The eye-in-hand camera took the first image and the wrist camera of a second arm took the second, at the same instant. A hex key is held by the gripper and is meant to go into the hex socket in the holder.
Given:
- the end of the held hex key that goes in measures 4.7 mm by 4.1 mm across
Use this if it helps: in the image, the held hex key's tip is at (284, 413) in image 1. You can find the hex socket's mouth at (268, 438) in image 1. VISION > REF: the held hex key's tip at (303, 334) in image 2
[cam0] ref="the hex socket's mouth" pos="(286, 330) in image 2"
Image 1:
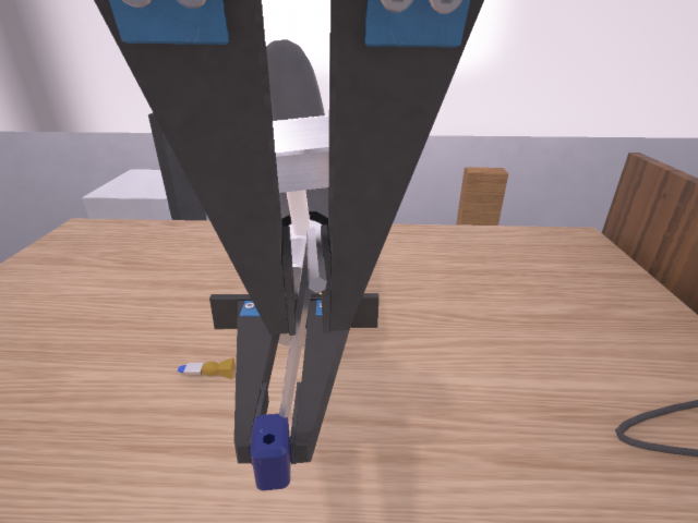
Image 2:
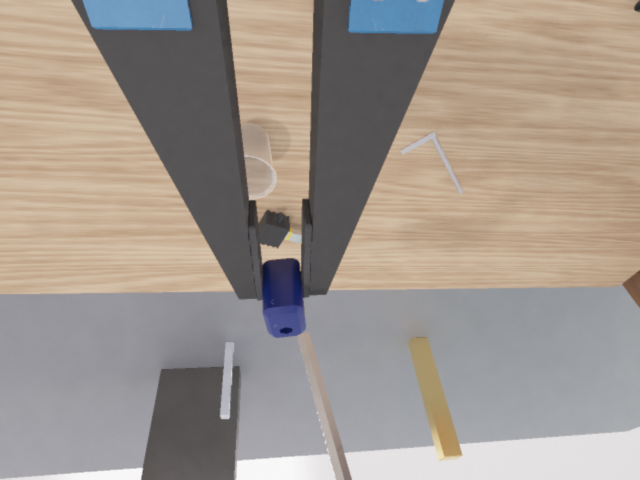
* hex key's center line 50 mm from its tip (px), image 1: (301, 311)
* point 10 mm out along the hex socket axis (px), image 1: (266, 421)
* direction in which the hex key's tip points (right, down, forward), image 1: [-0.19, 0.86, 0.47]
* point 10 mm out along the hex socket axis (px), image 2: (287, 357)
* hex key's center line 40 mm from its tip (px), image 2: (340, 468)
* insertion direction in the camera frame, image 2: [-0.10, -0.76, 0.65]
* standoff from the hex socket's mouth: 5.7 mm
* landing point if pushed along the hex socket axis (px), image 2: (302, 319)
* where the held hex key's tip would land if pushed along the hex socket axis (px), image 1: (285, 423)

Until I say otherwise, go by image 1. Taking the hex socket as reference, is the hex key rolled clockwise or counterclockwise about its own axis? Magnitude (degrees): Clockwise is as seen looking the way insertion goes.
0°

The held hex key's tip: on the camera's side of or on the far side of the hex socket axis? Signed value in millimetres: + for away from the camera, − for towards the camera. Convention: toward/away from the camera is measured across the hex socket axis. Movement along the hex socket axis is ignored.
5.8

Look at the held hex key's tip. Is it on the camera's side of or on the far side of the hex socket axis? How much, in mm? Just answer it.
far side, 5.8 mm
